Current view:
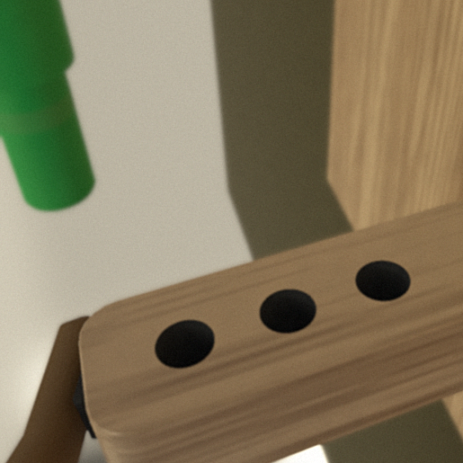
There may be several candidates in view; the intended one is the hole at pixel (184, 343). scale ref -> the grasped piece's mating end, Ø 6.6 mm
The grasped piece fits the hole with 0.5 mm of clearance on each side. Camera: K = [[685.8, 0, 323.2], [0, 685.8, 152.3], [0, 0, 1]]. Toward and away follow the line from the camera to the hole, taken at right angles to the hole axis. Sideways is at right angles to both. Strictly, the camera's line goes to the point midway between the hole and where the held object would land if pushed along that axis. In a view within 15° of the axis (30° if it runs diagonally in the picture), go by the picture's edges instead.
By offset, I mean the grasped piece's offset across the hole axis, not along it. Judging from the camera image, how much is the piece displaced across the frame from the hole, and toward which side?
8 mm toward the left
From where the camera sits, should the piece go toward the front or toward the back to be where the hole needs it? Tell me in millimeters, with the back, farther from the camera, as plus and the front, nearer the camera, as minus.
+2 mm
